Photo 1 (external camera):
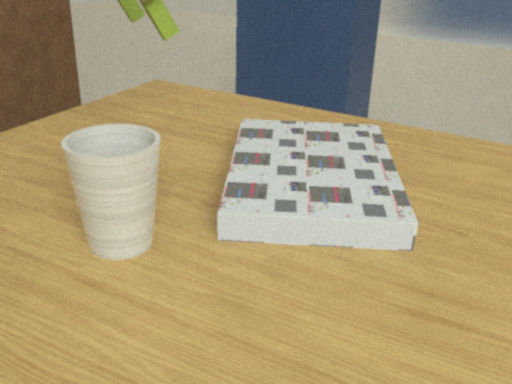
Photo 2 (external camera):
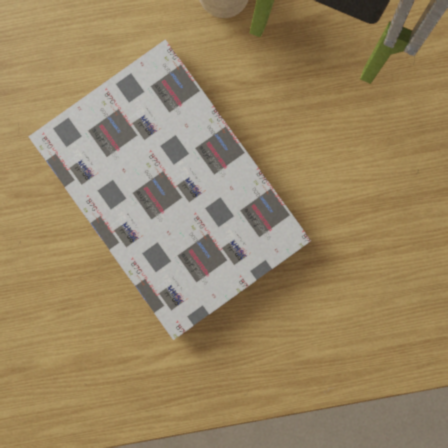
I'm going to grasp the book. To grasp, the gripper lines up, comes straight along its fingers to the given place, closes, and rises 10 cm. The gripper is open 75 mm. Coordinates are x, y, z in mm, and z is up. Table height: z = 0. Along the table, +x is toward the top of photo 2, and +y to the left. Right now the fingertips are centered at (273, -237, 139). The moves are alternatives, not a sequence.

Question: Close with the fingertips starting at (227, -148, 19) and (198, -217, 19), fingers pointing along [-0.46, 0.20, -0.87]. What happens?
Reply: A finger hits the book on the way in.

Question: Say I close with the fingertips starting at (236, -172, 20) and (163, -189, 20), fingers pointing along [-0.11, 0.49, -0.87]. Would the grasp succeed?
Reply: No

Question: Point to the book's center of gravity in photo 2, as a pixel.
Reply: (170, 189)

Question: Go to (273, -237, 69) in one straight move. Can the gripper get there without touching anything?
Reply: Yes
